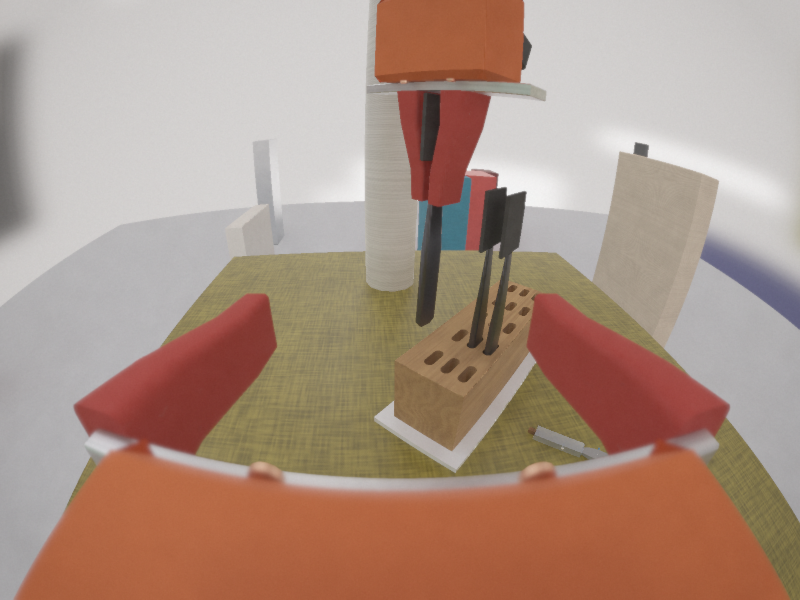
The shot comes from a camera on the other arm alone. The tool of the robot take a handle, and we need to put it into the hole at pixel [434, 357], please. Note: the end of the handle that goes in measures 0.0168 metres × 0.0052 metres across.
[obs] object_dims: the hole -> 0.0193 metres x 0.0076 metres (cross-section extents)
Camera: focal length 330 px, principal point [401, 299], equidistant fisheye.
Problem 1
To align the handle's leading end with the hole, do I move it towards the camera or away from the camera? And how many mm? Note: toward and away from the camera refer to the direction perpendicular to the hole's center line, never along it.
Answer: 12.7 mm towards
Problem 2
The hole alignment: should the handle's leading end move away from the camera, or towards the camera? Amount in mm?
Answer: 12.7 mm towards
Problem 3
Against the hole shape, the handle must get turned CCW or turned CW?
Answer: CCW
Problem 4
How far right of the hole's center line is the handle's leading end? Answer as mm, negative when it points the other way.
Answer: -9.0
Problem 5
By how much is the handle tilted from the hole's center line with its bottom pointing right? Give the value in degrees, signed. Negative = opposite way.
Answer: -1
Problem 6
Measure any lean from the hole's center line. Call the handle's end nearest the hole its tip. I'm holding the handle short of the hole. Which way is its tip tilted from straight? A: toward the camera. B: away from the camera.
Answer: A
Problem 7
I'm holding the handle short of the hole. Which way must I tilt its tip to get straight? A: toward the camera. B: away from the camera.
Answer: B
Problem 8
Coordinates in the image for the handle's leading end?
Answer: [424, 323]
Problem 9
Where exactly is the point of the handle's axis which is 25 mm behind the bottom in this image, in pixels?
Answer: [427, 292]
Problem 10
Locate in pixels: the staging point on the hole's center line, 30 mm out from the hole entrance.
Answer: [437, 322]
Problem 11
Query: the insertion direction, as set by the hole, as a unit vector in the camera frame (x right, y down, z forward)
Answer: [-0.02, 0.87, 0.49]
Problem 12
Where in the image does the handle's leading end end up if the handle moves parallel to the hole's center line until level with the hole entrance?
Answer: [422, 345]
